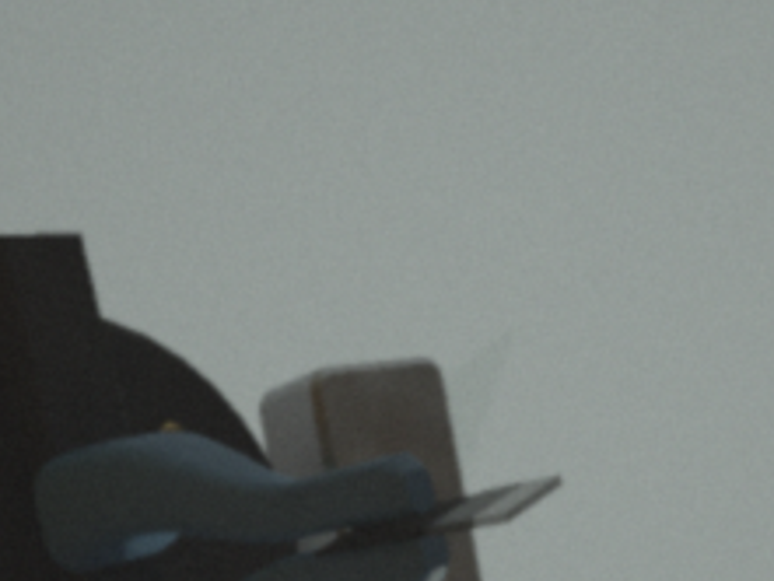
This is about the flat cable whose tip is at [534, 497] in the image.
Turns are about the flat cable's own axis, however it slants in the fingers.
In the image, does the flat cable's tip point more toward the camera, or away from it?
toward

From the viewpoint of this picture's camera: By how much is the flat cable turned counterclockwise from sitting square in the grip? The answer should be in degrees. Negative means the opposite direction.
11

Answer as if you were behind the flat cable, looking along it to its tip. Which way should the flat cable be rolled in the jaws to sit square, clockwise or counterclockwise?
counterclockwise

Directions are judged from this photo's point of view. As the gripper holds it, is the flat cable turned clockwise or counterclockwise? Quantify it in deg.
11° counterclockwise

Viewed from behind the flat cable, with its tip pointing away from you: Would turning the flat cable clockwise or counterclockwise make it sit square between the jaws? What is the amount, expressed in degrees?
11° counterclockwise
